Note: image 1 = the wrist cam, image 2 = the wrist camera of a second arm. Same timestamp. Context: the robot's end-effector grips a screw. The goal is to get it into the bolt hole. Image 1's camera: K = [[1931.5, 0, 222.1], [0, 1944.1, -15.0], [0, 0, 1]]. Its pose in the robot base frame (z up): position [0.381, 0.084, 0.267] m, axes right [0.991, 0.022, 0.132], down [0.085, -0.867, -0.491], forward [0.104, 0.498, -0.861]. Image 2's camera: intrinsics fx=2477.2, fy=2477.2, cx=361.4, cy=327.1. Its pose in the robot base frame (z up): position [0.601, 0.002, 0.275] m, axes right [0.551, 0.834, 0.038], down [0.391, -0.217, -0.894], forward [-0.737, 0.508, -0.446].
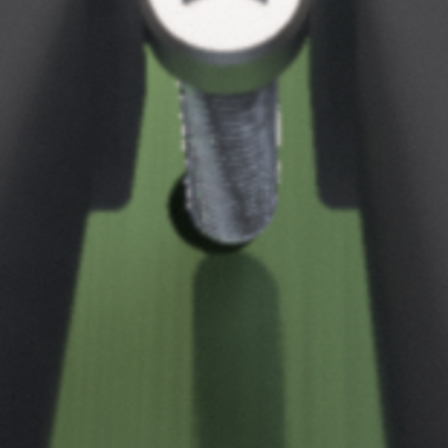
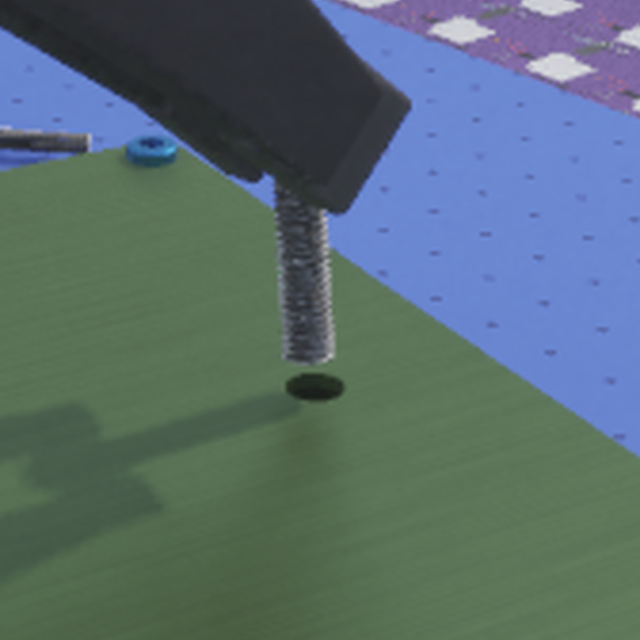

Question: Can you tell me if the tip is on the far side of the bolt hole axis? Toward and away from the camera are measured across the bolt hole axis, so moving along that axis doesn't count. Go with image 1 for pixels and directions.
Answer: no
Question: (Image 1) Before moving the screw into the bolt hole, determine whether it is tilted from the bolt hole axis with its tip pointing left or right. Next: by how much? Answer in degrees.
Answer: right, 8.5°
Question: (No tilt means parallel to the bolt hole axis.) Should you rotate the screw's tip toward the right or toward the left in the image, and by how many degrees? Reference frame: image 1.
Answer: Toward the left, 8.5°
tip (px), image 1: (233, 202)
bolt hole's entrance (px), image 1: (215, 208)
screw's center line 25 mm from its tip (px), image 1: (226, 20)
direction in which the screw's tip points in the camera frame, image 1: [0.02, 0.50, 0.87]
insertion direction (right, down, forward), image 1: [-0.13, 0.49, 0.86]
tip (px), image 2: (308, 357)
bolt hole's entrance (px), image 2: (315, 387)
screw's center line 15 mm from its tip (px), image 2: (301, 227)
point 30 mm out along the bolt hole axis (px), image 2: (323, 138)
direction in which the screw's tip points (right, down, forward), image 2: [0.05, 0.94, 0.33]
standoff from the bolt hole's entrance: 4 mm
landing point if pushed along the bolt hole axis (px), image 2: (307, 392)
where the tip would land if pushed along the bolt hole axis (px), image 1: (224, 228)
